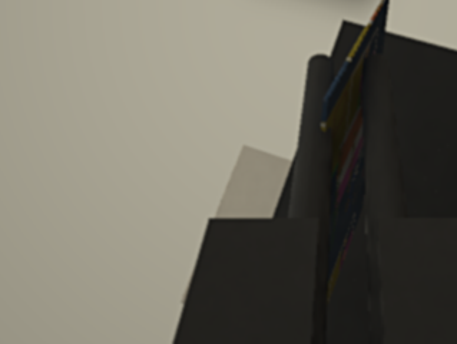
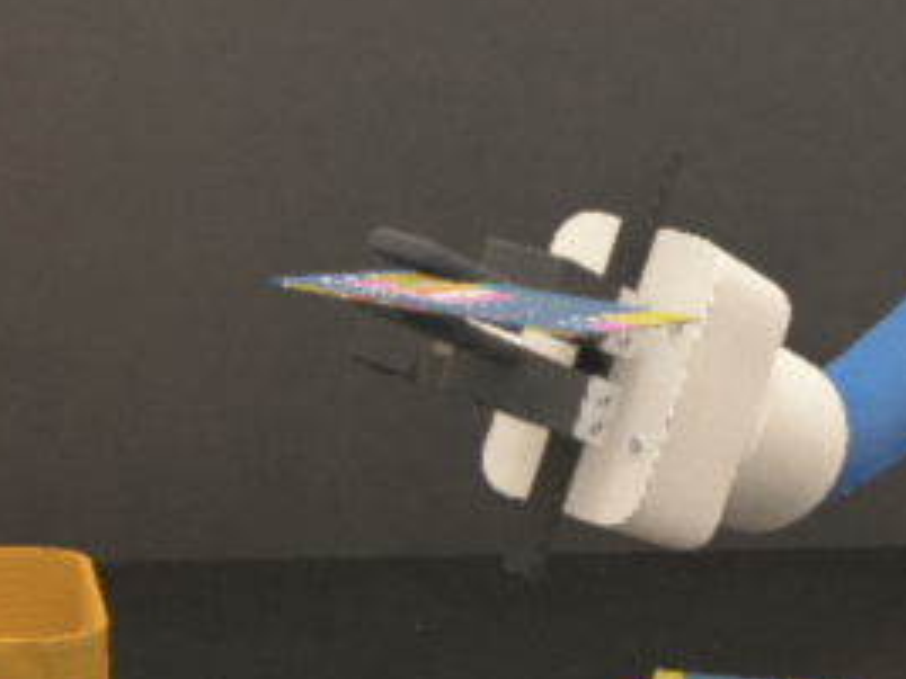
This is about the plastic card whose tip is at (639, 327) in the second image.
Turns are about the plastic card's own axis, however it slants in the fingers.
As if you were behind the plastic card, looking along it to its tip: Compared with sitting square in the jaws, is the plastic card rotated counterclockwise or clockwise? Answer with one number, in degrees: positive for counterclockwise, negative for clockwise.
-17
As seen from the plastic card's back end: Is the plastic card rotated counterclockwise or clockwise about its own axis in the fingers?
Clockwise
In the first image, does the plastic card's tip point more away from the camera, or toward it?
Away
